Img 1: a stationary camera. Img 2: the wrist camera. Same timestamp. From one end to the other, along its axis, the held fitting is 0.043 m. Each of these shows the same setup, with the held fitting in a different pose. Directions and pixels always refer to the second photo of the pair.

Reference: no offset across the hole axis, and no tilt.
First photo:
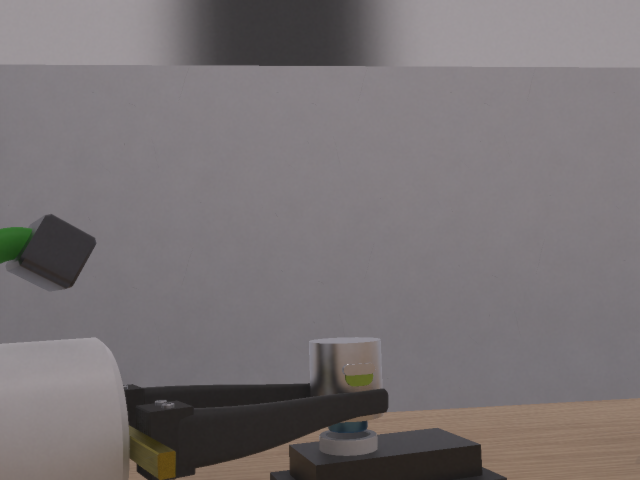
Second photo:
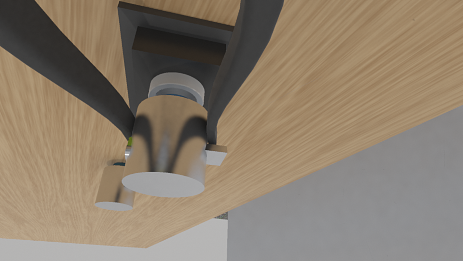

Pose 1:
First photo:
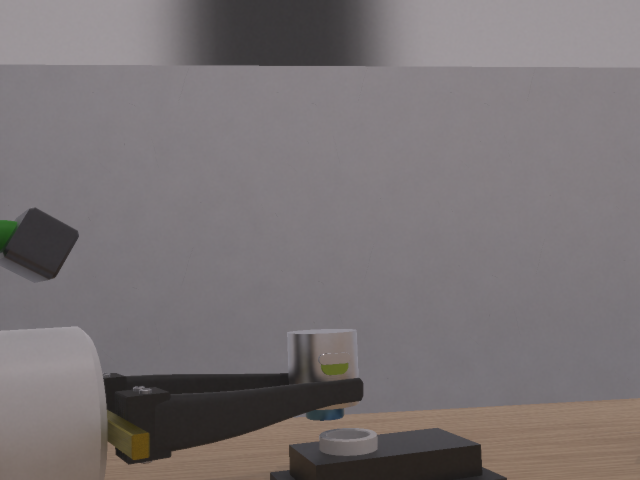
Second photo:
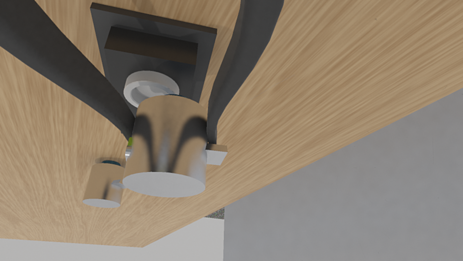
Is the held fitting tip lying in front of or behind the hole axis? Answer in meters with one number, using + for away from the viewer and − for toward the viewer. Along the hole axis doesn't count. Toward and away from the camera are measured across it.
-0.0078

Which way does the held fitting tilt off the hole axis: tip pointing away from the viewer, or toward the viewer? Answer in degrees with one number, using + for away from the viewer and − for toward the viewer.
0
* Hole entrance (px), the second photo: x=151, y=98
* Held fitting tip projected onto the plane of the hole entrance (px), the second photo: x=176, y=94

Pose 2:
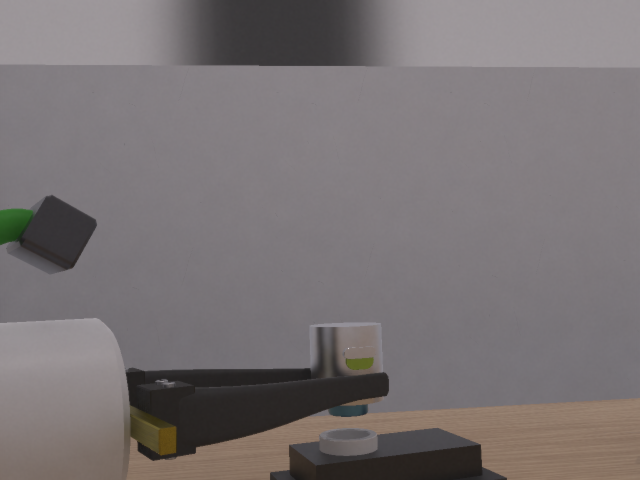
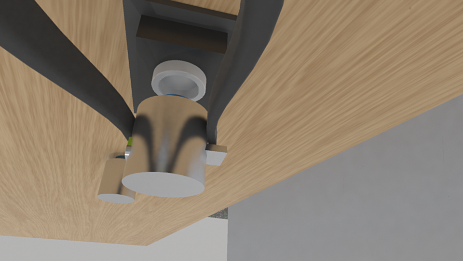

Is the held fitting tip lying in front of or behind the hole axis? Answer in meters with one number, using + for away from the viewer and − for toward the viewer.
0.0004

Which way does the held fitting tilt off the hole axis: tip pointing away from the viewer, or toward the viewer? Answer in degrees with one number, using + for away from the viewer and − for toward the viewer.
0
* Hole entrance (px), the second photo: x=178, y=88
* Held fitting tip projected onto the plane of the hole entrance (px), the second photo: x=177, y=89
